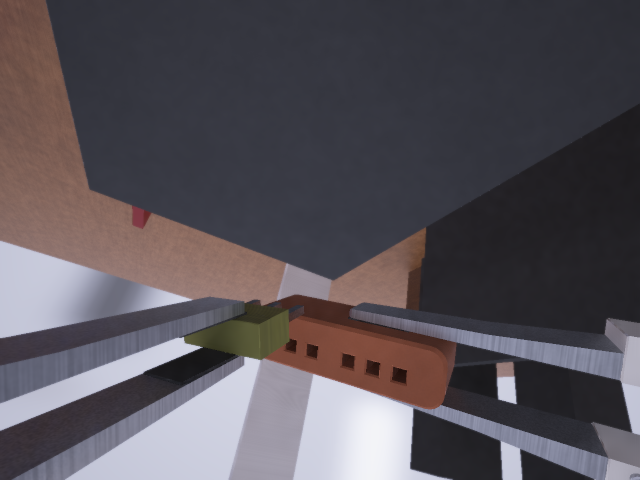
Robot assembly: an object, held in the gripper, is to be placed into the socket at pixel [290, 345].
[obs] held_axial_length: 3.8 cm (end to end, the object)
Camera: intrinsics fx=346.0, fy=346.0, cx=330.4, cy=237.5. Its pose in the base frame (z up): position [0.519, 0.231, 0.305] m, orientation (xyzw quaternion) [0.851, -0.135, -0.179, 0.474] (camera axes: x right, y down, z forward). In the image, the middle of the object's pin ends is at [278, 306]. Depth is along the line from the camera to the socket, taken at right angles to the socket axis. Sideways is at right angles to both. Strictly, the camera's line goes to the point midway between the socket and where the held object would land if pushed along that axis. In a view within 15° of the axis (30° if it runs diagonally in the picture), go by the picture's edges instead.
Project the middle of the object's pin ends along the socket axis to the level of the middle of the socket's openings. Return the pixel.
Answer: [290, 301]

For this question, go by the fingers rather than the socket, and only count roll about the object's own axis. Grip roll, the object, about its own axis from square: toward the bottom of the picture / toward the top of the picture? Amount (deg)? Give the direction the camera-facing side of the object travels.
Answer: 0°

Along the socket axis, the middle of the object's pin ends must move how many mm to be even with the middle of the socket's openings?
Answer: 10.3 mm

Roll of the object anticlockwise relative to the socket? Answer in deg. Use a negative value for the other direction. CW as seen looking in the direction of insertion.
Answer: 4

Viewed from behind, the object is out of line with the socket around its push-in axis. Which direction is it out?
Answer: Counterclockwise

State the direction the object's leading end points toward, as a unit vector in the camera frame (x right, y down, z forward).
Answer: [0.44, -0.10, 0.89]

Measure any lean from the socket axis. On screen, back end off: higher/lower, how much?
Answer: Lower, 3°

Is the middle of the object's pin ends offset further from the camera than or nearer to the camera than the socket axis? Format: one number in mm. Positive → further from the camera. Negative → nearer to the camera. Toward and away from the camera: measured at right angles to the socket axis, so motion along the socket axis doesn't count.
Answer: -10.5

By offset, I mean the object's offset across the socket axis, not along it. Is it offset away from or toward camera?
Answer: Toward

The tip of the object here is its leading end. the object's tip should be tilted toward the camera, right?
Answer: no

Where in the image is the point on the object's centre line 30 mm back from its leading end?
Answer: [234, 327]

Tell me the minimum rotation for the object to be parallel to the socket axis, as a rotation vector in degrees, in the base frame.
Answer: [-3, 0, 0]

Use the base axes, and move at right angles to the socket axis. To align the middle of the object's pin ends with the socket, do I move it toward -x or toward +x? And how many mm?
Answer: -x, 1.9 mm

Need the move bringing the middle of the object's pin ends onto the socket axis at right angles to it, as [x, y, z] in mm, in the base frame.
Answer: [-1.9, -11.8, 18.2]

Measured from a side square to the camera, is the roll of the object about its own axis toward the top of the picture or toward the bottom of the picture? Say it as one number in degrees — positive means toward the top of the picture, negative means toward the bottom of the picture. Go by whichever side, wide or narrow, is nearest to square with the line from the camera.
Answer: -27

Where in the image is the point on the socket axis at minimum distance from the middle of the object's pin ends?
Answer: [278, 352]
